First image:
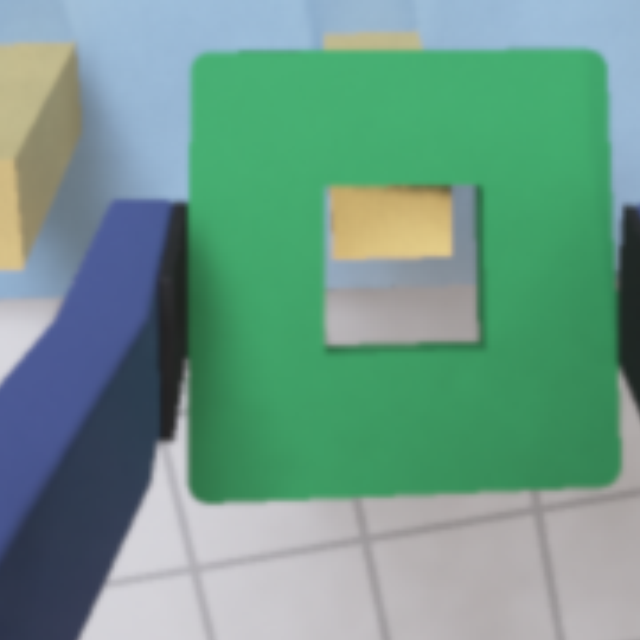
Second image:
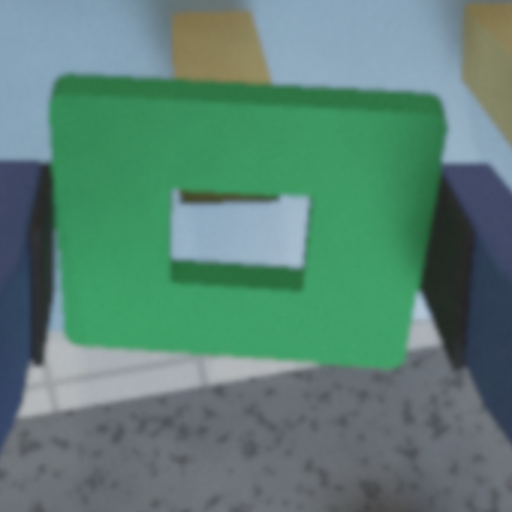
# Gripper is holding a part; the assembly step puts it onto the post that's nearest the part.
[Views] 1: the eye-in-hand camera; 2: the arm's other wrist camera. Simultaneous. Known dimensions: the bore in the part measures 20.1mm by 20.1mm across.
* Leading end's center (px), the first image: (399, 261)
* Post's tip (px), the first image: (391, 203)
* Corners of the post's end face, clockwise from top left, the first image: (329, 149), (450, 145), (451, 255), (332, 259)
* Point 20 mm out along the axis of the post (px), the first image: (402, 276)
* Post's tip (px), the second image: (228, 156)
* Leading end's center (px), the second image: (239, 217)
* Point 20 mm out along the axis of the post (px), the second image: (238, 218)
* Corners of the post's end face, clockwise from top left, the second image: (176, 110), (279, 107), (280, 202), (178, 205)
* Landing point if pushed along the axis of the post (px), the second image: (230, 161)
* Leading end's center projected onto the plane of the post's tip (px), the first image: (389, 197)

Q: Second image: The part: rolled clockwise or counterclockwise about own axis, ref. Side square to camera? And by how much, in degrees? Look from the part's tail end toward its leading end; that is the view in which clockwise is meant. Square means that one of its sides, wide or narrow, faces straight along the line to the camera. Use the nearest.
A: Clockwise, 1 deg

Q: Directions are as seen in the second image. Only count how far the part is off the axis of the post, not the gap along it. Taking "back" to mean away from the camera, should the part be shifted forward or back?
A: forward

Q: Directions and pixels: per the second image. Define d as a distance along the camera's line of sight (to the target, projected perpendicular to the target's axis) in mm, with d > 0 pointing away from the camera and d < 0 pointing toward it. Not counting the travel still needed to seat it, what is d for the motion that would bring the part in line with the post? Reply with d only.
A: -0.9

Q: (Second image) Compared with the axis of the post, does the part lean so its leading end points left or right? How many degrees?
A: Right, 8 deg

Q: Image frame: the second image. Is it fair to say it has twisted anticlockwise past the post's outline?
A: No

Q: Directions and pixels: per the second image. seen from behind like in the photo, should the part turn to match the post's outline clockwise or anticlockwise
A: anticlockwise

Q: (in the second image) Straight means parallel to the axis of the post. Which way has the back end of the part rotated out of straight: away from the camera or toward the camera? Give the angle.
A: Away from the camera, 18°

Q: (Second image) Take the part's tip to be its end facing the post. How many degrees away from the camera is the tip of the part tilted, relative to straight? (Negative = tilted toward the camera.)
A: -18°
